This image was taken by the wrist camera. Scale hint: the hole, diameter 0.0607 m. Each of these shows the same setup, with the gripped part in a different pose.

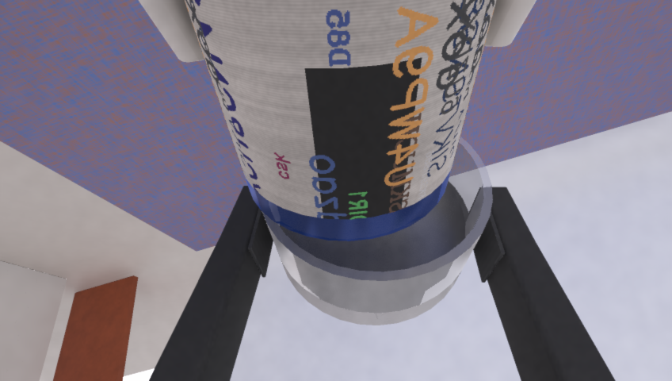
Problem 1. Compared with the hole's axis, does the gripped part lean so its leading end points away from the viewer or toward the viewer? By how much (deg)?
5° toward

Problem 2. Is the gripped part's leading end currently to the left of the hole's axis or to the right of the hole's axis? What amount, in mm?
7.2 mm left

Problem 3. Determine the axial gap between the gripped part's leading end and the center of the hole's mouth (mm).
4.4

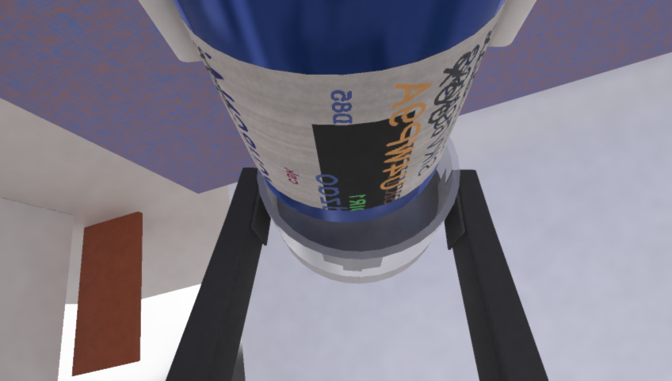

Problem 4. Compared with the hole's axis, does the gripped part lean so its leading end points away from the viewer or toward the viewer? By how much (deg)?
0°

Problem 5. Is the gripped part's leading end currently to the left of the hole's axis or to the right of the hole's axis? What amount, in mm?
3.0 mm left

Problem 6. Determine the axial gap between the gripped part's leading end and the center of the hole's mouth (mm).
10.6

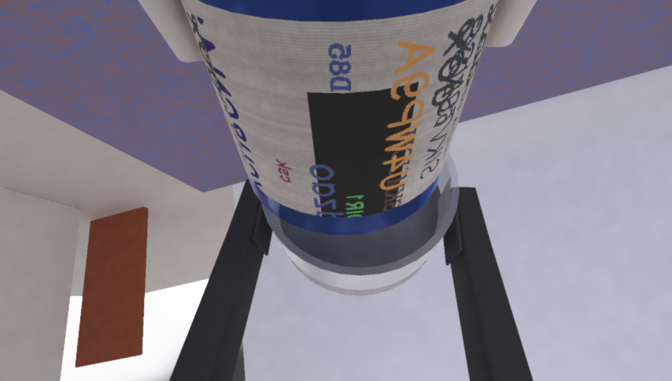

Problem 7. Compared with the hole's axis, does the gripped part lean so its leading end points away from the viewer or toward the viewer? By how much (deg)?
10° toward

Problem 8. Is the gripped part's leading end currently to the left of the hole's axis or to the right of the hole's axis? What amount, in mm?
4.3 mm left

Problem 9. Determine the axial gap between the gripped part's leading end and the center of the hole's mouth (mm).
15.4

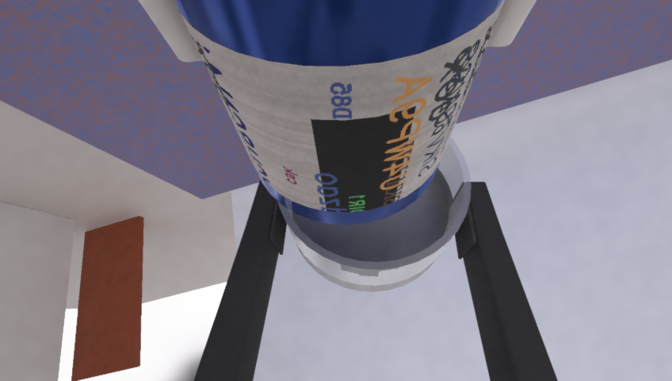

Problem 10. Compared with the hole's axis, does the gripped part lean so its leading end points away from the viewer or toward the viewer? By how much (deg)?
1° toward

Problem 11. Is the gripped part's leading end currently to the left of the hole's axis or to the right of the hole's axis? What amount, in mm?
8.1 mm left

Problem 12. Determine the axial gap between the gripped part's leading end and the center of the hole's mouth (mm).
16.3

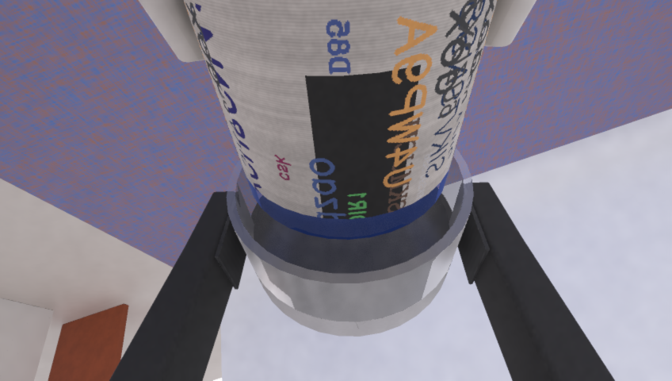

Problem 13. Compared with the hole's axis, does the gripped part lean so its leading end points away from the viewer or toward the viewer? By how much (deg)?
0°

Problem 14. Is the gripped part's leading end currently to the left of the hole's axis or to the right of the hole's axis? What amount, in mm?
0.1 mm left

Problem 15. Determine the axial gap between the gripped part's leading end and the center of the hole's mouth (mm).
0.5

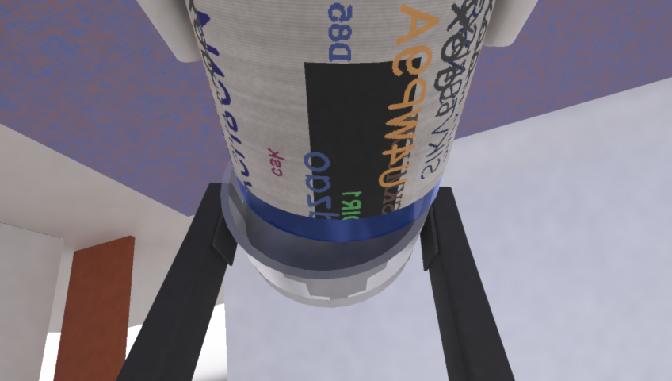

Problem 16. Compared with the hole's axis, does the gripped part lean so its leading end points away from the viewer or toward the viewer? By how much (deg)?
13° toward

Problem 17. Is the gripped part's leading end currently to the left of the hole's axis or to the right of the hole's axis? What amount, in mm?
4.0 mm right

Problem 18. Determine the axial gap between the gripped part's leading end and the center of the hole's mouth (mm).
10.6

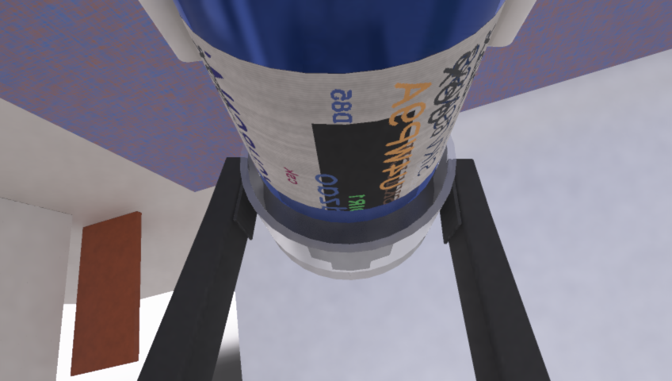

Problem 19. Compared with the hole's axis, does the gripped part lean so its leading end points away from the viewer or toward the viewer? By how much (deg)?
0°

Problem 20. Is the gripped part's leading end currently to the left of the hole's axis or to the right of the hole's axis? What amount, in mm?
0.0 mm

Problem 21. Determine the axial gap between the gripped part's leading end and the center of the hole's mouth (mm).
3.4

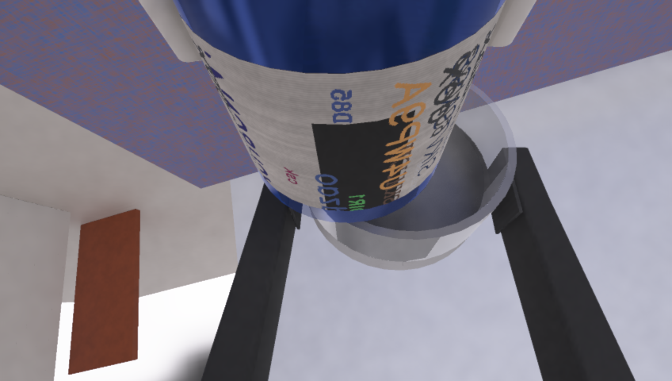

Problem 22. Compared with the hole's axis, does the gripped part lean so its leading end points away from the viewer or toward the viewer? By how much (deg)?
0°

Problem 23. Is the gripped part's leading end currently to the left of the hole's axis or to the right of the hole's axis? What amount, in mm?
16.5 mm left

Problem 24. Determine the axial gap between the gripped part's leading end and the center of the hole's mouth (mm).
0.8
